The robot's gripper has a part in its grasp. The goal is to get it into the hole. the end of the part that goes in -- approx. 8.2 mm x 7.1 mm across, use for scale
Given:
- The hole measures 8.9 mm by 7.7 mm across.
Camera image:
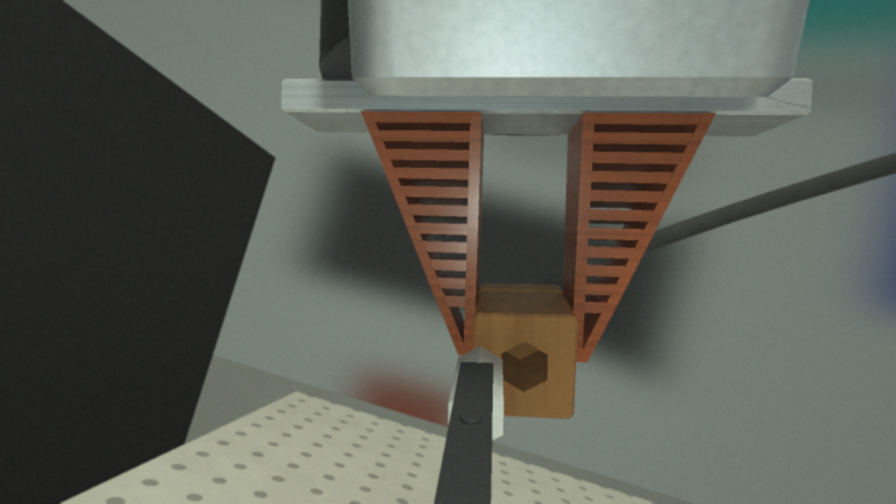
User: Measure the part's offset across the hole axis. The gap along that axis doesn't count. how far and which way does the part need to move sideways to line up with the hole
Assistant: 7.2 mm right
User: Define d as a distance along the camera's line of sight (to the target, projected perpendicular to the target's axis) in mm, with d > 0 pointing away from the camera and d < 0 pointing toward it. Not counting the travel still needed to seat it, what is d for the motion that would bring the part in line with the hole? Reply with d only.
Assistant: 1.4
